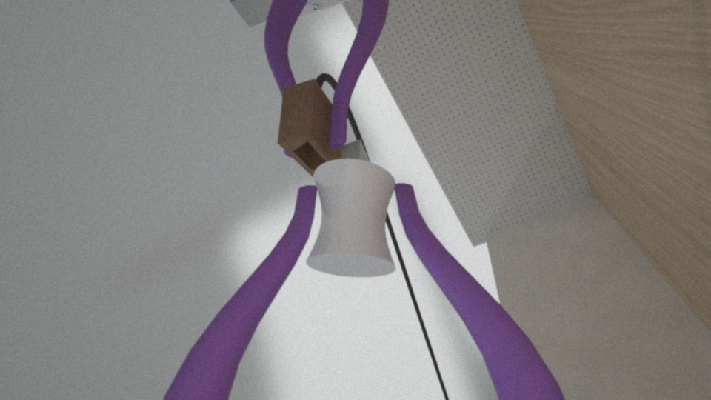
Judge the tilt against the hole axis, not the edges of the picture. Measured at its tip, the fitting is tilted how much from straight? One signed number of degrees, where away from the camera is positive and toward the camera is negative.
-4.0°

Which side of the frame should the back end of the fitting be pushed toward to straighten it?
Right

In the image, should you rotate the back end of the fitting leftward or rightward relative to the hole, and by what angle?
Rightward, 2.0°

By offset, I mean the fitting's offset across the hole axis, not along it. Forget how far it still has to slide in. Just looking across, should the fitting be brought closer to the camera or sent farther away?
farther away

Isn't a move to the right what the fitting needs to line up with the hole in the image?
No

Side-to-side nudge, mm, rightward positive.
-20 mm

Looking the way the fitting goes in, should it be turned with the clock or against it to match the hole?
Against it
